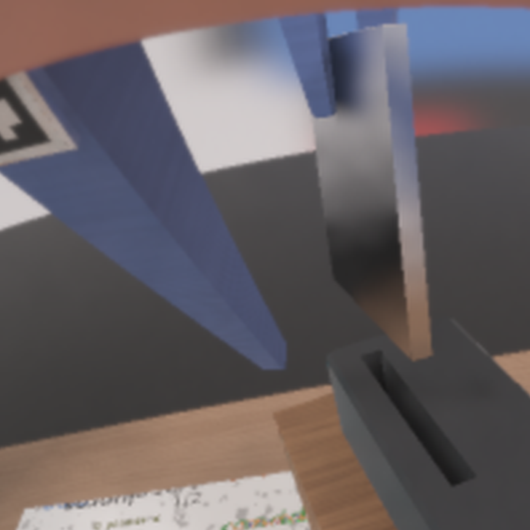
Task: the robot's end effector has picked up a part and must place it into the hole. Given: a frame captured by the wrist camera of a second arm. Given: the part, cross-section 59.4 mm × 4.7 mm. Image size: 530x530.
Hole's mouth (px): [410, 408]
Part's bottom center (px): [374, 311]
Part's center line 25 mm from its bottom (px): [363, 218]
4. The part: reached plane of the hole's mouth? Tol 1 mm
No
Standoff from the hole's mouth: 22 mm
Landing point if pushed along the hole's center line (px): [385, 380]
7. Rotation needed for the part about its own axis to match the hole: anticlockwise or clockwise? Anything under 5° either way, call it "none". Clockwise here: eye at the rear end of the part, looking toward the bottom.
none
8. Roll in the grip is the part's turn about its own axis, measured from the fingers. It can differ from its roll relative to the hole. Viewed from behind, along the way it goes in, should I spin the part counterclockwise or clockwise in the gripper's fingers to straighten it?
clockwise
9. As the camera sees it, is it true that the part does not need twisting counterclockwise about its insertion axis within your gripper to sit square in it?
Yes
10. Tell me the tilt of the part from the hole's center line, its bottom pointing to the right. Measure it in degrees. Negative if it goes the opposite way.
-1
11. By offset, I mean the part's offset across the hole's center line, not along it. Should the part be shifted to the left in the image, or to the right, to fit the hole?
It should be shifted to the right.
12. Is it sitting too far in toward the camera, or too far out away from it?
Too far out away from it
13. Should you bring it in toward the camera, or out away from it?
In toward the camera
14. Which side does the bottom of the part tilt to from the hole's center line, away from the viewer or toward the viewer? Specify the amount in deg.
5° toward
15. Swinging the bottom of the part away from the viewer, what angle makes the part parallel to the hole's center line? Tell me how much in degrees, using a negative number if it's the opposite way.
+5
